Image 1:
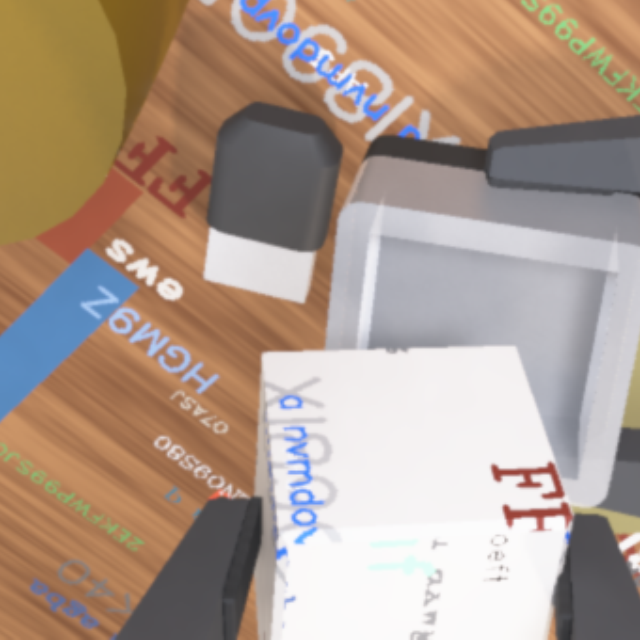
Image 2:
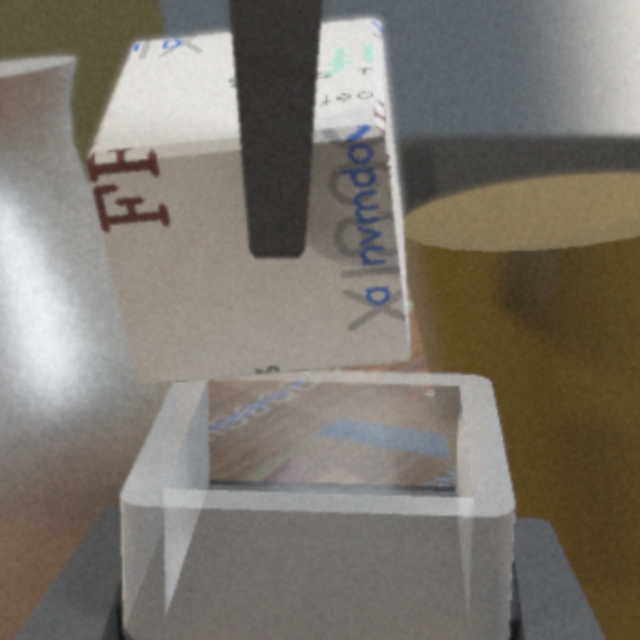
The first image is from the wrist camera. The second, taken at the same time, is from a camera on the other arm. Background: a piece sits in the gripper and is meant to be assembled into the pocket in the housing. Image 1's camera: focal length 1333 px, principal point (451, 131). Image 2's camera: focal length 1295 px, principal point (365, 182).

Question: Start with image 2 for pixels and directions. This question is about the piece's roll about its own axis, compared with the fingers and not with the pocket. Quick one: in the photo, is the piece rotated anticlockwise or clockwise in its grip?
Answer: It's rotated clockwise in its grip.

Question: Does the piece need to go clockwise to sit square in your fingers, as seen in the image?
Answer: No

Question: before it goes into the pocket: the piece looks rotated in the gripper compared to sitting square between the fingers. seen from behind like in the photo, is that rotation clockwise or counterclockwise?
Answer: clockwise

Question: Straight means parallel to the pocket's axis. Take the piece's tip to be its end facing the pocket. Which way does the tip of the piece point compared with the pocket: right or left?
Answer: Right

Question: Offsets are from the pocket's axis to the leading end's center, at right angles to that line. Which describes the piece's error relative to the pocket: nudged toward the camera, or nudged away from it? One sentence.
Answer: It's nudged away from the camera.

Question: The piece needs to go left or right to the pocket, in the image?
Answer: Right

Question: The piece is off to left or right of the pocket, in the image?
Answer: Left

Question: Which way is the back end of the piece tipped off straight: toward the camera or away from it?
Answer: The back end is tipped toward the camera.

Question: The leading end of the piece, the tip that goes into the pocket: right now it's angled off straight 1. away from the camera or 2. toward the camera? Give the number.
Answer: 1
